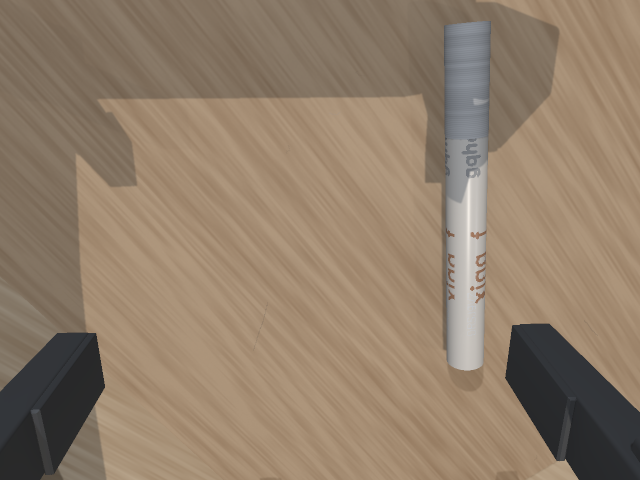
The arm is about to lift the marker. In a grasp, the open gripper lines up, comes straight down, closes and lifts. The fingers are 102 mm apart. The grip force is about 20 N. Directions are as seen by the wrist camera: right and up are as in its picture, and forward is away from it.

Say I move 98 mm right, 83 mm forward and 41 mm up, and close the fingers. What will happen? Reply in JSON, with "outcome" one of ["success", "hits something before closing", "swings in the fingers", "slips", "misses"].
{"outcome": "success"}

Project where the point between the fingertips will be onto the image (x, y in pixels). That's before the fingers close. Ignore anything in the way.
(551, 209)

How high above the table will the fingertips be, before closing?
6 mm

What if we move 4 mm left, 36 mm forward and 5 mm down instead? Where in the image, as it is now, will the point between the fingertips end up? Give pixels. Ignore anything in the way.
(297, 347)

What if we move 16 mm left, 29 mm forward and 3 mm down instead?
(256, 344)

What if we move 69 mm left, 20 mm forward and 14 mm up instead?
(69, 293)

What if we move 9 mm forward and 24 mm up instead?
(307, 259)

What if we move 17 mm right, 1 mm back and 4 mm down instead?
(374, 371)

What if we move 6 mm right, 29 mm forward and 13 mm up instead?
(329, 292)

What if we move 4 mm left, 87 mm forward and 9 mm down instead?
(303, 330)

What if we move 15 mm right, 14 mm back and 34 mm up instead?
(372, 218)
